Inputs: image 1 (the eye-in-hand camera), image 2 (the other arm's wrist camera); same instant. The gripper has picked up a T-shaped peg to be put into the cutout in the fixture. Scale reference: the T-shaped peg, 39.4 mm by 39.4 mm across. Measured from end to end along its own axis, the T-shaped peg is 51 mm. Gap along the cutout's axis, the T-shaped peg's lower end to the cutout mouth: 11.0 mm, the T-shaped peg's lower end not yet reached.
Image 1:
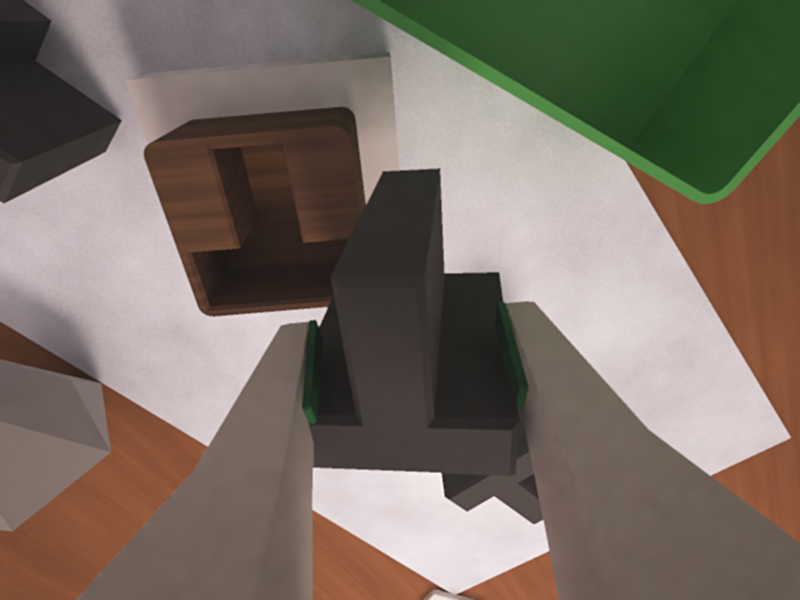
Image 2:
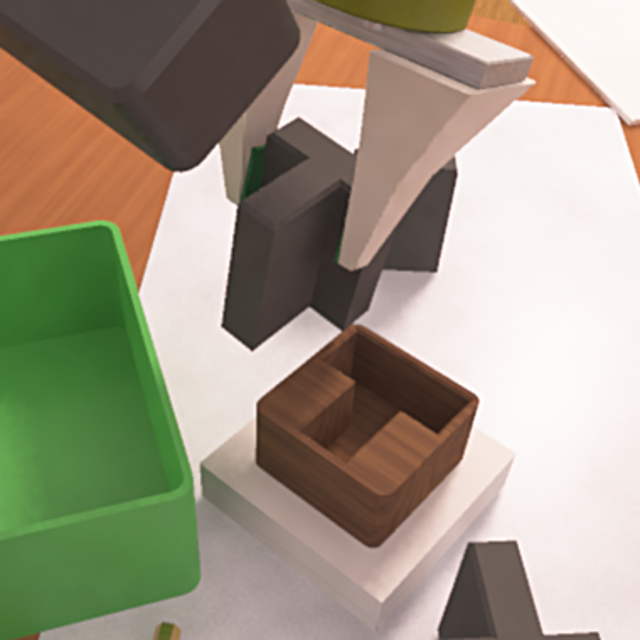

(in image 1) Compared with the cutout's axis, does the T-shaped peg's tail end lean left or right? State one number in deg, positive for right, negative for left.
-8

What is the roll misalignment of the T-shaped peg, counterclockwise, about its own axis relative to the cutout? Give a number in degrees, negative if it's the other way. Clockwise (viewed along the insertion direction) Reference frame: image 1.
1

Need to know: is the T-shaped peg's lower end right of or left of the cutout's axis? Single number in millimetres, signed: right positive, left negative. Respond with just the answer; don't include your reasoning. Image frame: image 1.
37.8

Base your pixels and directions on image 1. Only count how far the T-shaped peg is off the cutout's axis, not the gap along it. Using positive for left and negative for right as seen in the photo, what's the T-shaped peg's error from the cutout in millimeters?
-37.8 mm

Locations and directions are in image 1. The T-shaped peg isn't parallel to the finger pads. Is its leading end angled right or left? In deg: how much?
Right, 9°

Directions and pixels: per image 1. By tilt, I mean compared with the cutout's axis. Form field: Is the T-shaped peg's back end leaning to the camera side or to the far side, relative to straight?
The back end leans 2° to the far side.

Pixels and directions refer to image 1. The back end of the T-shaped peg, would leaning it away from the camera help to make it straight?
No

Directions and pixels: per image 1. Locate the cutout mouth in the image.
[267, 231]

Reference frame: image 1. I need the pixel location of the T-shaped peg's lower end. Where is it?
[417, 248]

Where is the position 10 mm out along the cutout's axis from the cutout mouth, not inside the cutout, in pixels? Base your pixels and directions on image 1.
[258, 248]

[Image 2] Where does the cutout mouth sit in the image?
[369, 402]

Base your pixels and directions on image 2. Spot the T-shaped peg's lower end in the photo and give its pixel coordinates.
[279, 308]

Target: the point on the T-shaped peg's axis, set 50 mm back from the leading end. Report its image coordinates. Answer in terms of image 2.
[306, 182]

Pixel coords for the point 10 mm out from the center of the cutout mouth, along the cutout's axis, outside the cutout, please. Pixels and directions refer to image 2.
[372, 379]

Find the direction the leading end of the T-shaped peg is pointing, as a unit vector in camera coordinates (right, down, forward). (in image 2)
[-0.15, 0.57, 0.81]

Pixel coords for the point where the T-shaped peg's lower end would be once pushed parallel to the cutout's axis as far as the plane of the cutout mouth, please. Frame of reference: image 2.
[278, 334]

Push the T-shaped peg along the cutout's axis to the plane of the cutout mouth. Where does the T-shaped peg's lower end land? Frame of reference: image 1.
[414, 230]
